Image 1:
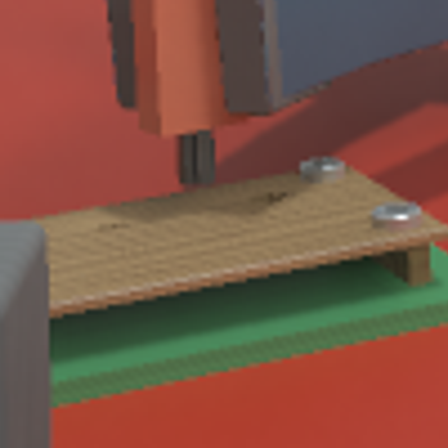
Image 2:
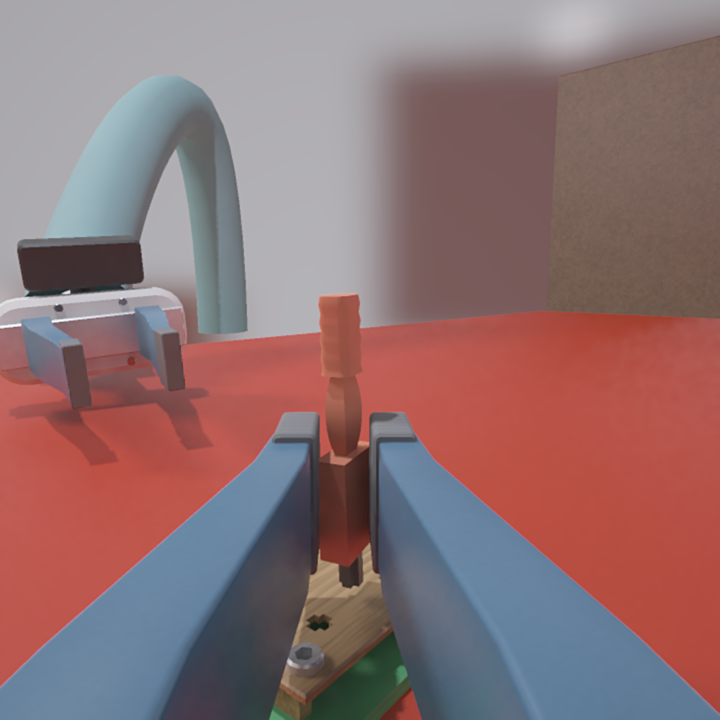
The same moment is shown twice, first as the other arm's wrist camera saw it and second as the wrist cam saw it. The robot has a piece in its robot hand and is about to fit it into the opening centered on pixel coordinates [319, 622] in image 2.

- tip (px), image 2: (351, 582)
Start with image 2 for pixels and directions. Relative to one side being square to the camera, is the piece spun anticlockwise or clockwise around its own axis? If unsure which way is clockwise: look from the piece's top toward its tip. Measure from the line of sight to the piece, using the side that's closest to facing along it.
clockwise
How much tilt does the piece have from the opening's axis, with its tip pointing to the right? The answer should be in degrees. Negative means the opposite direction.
2
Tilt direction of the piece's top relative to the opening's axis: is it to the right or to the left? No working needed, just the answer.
left
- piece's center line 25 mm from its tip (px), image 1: (188, 3)
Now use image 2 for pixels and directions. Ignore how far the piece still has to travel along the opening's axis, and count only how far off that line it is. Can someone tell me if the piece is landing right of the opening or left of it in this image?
It's landing right of it.
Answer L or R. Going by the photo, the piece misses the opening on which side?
R
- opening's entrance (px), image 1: (268, 198)
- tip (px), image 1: (197, 182)
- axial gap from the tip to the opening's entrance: 4 mm
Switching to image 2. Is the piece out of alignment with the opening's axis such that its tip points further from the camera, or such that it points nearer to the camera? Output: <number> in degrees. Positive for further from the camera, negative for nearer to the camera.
2
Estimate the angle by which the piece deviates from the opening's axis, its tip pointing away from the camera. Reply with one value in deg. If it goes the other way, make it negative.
2
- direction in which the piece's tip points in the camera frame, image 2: [0.04, 0.98, 0.18]
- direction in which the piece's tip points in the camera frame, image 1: [0.03, 0.98, 0.18]
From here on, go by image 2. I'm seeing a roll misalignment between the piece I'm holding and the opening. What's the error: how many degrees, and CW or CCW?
13° CCW
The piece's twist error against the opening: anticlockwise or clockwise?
The twist error is anticlockwise.
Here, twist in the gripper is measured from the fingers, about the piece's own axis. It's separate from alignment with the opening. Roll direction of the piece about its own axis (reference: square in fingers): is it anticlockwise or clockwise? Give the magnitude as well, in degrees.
clockwise, 27 degrees
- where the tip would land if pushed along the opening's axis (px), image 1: (199, 210)
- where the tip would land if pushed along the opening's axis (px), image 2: (351, 599)
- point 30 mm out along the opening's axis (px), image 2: (318, 477)
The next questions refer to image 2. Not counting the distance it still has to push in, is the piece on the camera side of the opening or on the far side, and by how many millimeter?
On the far side, 7 mm.
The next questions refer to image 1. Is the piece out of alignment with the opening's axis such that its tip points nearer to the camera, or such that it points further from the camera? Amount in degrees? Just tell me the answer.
0 degrees
